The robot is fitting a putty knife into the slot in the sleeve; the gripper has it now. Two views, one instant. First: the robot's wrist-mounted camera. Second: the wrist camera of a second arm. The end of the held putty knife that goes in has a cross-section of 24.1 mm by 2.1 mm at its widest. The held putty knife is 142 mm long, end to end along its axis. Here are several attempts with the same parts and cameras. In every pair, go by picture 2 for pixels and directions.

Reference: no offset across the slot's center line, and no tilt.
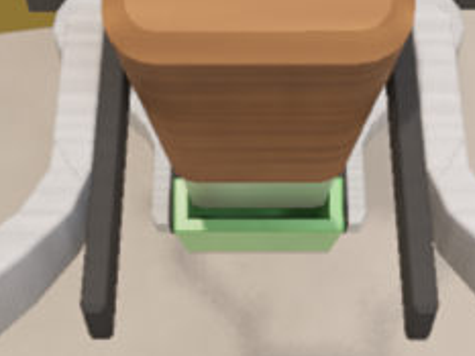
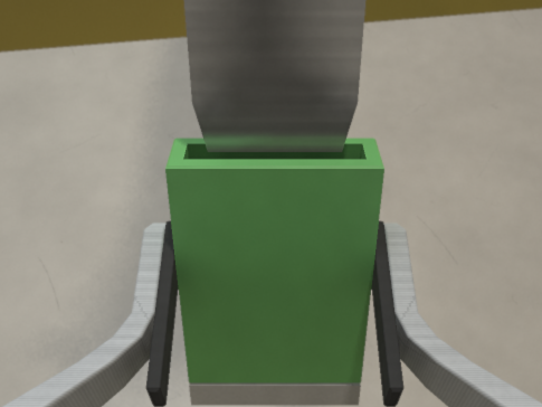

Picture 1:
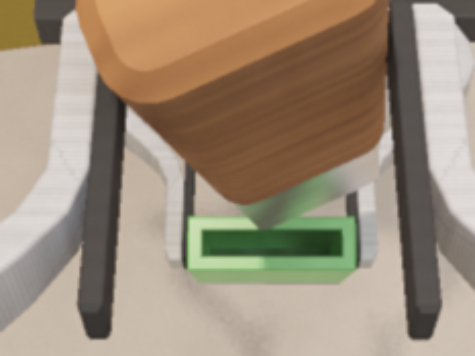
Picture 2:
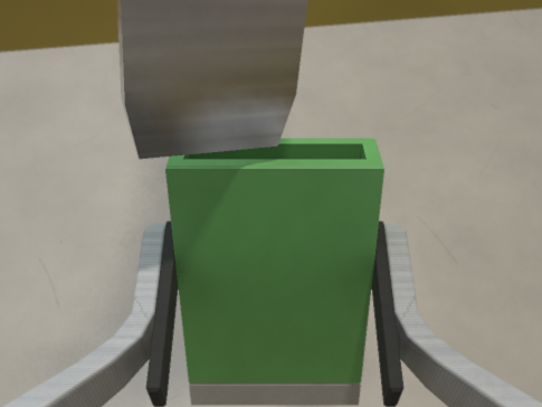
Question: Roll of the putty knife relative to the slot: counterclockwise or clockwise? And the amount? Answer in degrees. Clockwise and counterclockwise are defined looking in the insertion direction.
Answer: 23° counterclockwise
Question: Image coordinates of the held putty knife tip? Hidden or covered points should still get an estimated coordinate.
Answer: [210, 150]

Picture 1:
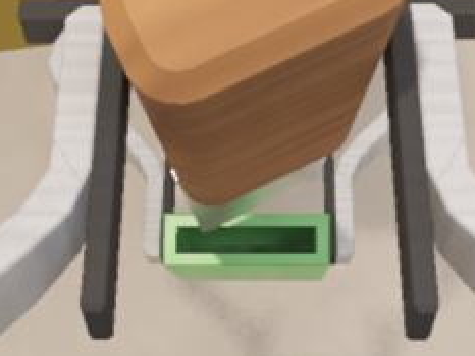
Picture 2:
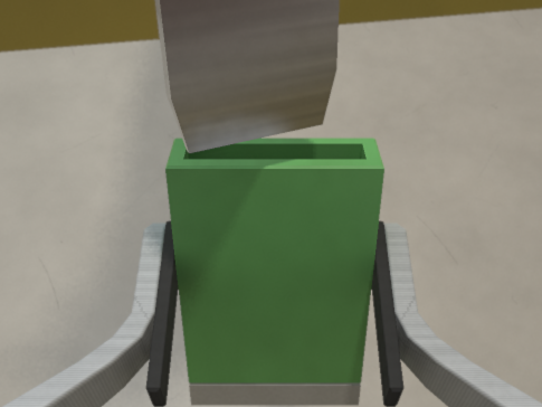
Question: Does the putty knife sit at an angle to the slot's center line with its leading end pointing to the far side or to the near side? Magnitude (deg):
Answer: 0°
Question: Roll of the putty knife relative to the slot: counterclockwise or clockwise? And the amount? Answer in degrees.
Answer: 25° counterclockwise
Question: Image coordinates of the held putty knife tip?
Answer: [257, 137]

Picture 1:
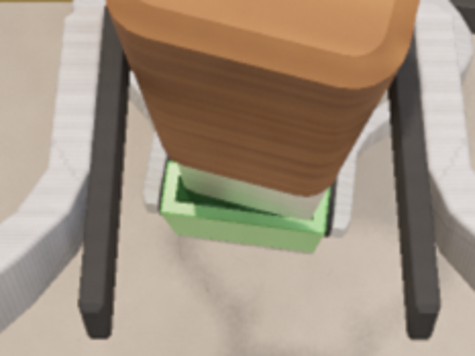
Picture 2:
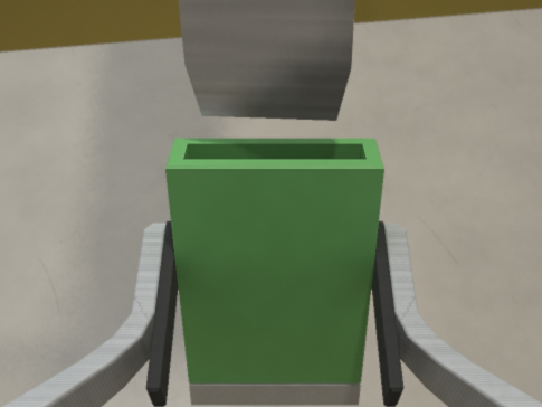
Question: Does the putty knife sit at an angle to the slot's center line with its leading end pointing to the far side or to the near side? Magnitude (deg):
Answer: 0°
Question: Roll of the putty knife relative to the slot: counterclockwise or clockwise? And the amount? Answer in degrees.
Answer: 7° clockwise
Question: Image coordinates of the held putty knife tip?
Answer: [268, 117]

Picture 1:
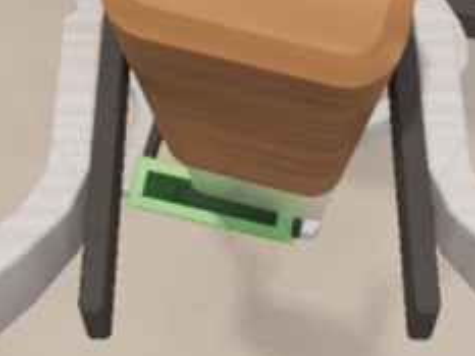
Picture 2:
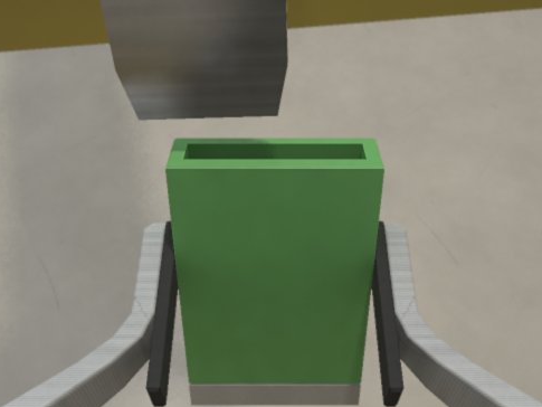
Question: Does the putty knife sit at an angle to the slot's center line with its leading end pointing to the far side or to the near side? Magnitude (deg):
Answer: 5° to the far side
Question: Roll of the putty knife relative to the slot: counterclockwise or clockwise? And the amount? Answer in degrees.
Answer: 1° clockwise
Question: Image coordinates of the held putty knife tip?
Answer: [208, 116]
